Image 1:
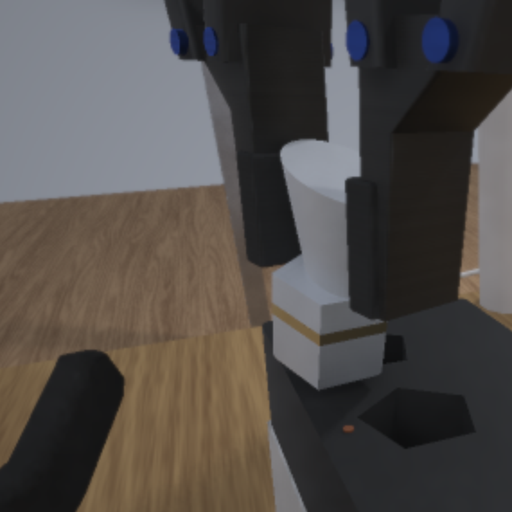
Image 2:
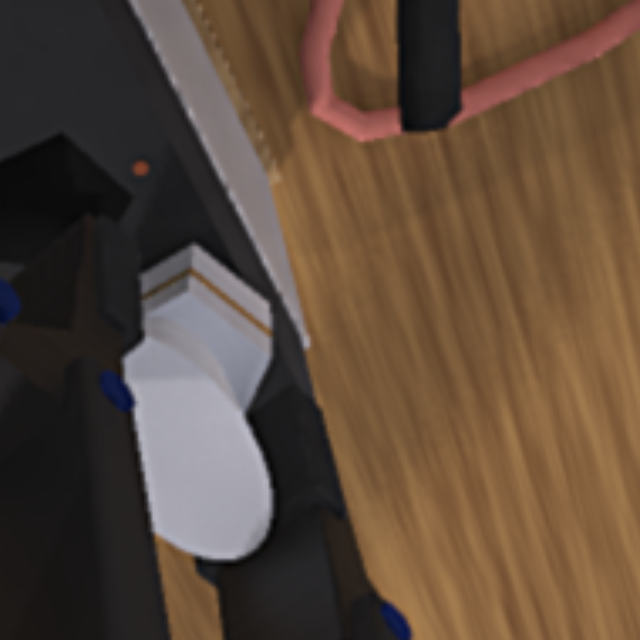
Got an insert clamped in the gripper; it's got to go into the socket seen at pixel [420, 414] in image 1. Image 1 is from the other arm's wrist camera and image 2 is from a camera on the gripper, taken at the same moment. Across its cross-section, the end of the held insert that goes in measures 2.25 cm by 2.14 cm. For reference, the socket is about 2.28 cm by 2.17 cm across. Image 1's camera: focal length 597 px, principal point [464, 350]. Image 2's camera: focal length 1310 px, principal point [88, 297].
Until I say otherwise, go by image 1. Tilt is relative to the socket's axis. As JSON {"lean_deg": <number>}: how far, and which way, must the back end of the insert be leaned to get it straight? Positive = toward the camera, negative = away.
{"lean_deg": -11.6}

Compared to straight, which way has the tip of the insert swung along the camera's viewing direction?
Away from the camera

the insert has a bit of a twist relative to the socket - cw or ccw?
ccw

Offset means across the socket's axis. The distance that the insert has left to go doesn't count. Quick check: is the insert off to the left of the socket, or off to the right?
It's off to the left.

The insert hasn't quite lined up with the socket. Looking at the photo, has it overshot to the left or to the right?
It has overshot to the left.

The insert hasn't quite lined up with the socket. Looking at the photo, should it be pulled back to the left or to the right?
It should be pulled back to the right.

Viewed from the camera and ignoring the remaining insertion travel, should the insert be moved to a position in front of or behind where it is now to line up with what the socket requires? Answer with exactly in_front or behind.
in_front

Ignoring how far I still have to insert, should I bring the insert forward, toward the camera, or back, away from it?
I should bring it forward.

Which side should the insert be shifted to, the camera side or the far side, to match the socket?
The camera side, 18.4 mm.

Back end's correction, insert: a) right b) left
b
